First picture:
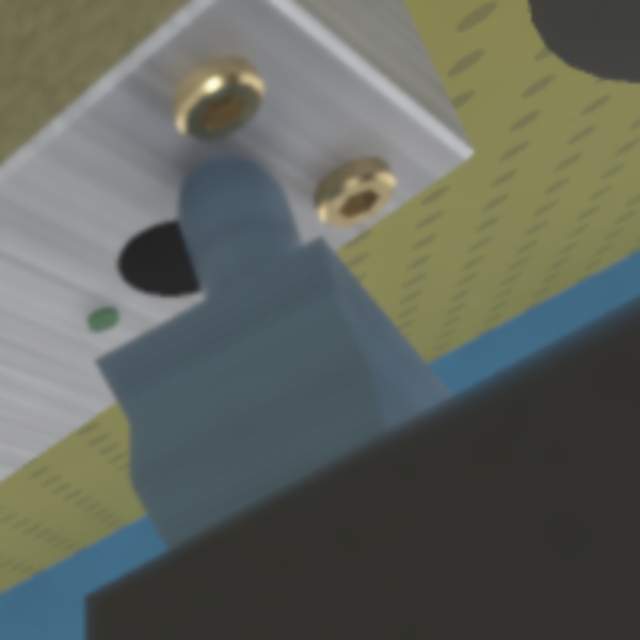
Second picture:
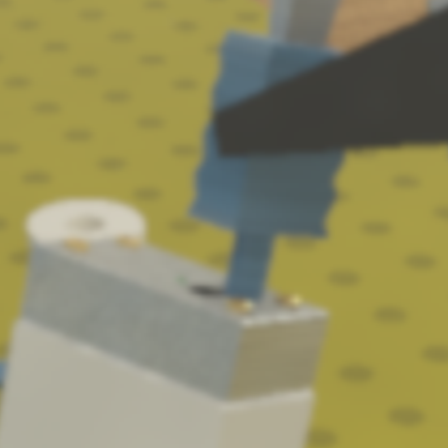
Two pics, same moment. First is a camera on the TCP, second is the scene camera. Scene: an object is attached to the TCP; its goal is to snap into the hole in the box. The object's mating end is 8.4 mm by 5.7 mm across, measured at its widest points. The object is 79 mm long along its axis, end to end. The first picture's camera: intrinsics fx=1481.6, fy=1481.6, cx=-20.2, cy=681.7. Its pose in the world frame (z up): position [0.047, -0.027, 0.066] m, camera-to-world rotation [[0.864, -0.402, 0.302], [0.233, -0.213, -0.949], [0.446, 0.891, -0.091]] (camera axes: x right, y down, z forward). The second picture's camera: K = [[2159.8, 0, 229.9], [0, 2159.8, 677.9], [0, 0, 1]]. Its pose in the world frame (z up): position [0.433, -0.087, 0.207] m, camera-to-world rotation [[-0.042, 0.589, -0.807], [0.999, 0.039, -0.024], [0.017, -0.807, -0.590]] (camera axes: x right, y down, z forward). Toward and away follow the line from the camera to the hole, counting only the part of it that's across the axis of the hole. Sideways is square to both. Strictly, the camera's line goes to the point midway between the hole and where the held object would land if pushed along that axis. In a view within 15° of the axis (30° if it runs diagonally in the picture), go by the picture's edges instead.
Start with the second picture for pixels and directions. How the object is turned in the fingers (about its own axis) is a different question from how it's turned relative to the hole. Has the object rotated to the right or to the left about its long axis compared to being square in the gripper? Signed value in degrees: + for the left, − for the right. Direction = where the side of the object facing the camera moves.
21
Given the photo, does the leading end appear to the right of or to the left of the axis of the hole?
right
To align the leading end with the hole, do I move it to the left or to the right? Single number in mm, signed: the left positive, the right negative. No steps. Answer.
5.8
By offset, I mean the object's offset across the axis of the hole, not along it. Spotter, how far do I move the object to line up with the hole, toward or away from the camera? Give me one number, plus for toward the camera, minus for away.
-0.8 mm
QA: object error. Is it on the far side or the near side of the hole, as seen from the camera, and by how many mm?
Near side, 0.8 mm
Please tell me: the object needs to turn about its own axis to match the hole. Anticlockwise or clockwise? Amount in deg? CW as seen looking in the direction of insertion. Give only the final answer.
10° anticlockwise
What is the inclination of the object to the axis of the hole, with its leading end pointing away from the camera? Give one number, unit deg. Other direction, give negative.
-2
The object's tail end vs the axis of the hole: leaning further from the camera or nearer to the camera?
further
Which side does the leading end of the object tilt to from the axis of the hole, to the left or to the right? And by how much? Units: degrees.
0°
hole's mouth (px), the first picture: x=179, y=259
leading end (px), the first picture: x=227, y=194
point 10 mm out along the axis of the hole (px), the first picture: x=233, y=404
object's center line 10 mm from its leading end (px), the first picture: x=280, y=346
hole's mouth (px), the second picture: x=209, y=291
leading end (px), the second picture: x=242, y=298
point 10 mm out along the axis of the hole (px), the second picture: x=220, y=234
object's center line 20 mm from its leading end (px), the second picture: x=267, y=182
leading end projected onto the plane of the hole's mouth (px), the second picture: x=242, y=299
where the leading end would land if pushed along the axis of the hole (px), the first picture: x=226, y=190
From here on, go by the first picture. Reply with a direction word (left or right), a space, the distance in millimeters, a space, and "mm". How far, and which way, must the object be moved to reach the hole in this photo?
left 3.7 mm
